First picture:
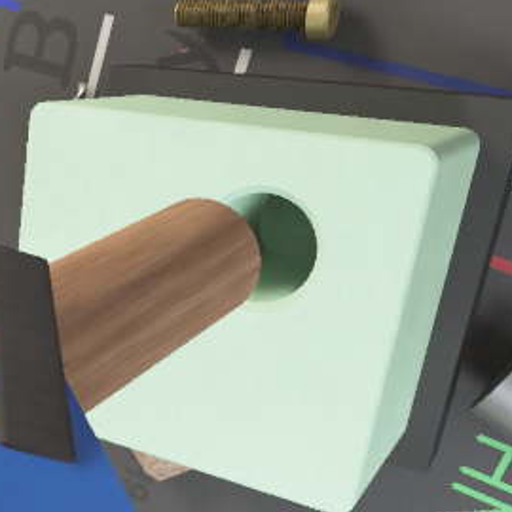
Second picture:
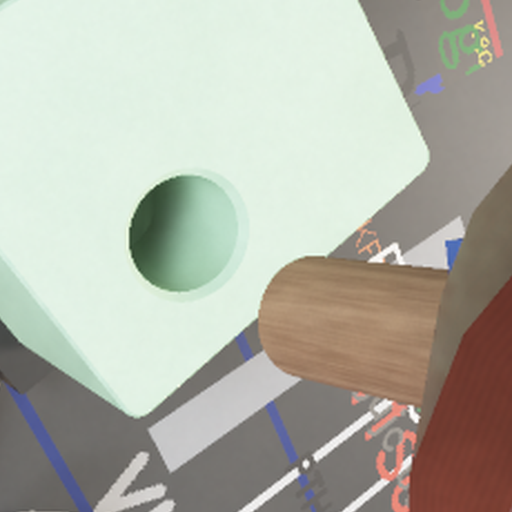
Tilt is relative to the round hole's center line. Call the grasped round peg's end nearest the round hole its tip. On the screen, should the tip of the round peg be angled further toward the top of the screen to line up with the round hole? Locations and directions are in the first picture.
No
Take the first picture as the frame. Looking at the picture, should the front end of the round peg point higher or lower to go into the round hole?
lower
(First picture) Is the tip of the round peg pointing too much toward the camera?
Yes
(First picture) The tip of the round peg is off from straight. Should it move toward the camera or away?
away
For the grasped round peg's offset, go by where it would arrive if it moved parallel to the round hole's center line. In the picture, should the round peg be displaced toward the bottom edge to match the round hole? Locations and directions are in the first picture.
Yes
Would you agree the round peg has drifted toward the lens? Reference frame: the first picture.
Yes
